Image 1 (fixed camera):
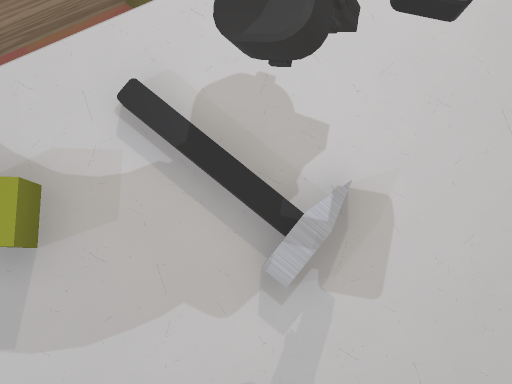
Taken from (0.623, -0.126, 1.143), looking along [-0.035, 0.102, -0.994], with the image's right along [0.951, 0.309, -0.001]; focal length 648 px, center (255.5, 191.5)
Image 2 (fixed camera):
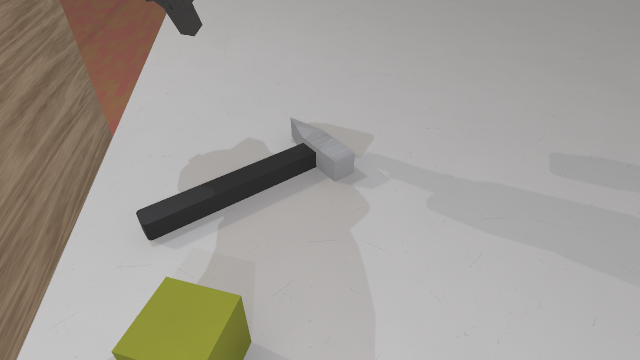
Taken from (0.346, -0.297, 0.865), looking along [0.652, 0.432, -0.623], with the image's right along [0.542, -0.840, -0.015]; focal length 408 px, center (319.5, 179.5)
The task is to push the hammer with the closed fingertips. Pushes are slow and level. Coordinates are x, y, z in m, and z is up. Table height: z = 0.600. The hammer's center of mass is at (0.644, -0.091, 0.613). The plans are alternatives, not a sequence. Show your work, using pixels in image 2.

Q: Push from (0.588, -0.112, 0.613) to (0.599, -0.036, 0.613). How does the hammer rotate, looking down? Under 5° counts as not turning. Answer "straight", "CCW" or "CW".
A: Center of mass: (312, 153)
Path: (299, 188) to (245, 158)
Looking along the push, its line passes 0.053 m left of the center of mass.
Pushing on the left turns it clockwise.
Answer: CW

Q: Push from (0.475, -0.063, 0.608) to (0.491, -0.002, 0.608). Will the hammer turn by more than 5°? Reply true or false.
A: Center of mass: (312, 153)
Path: (174, 245) to (143, 208)
Looking along the push, its line passes 0.171 m left of the center of mass.
Pushing on the left turns it clockwise.
Answer: true
